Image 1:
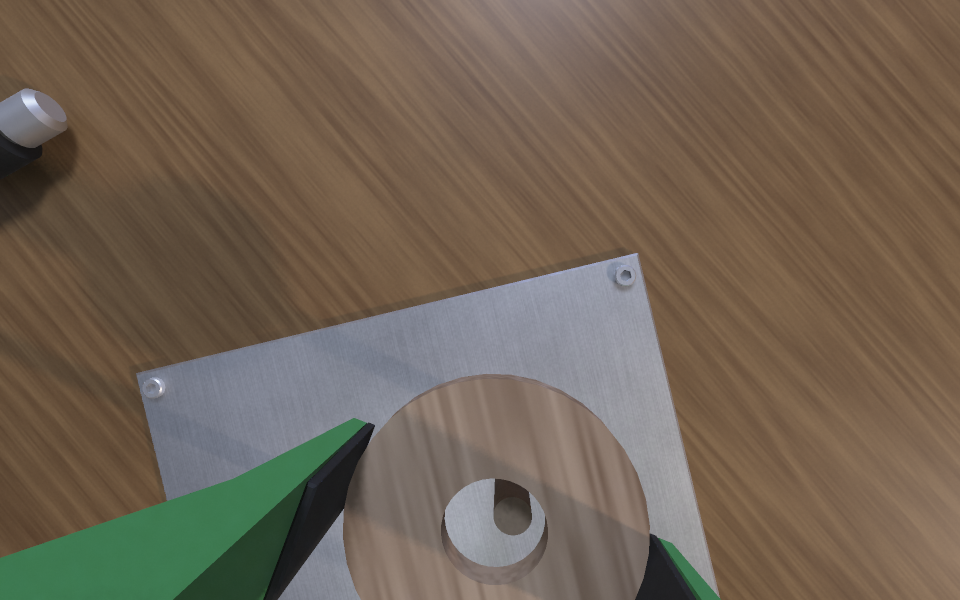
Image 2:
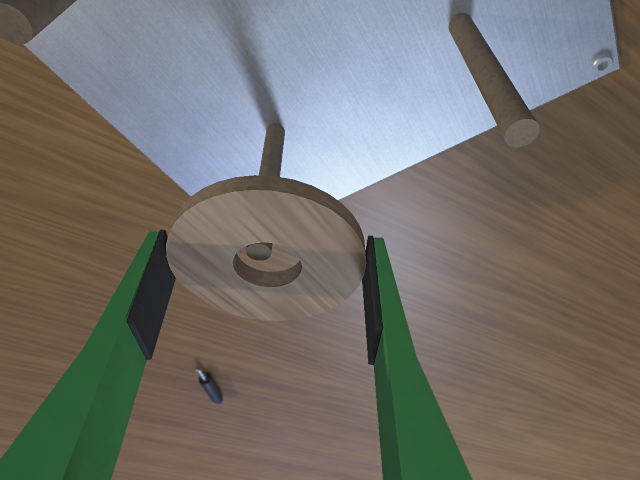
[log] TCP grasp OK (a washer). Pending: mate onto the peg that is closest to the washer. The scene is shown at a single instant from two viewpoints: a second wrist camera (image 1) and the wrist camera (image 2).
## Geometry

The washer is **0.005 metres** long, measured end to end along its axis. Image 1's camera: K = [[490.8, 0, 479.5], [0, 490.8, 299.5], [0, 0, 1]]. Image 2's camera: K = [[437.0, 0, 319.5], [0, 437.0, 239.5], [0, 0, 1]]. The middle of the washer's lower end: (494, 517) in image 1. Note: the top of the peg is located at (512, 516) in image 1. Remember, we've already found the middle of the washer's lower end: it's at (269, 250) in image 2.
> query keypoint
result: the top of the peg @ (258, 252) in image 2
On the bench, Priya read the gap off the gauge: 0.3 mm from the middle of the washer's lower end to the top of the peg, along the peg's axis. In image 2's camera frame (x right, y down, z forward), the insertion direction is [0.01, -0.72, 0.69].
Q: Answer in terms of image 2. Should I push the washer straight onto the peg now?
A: Yes. It's lined up and straight, so guide it straight on.
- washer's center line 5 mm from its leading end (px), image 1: (494, 531)
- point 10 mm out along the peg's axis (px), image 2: (254, 282)
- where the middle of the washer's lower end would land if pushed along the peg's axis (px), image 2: (269, 249)
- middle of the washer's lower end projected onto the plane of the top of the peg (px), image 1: (494, 516)
